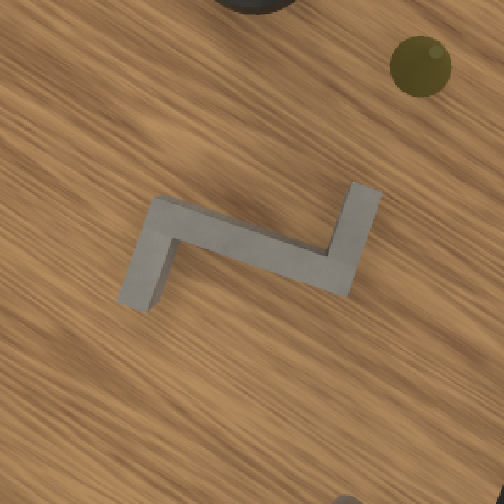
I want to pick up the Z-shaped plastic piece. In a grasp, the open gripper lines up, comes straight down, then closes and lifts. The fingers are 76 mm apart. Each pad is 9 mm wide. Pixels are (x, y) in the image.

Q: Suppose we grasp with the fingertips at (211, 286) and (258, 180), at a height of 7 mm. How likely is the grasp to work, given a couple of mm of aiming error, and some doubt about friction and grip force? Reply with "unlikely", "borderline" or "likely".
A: likely
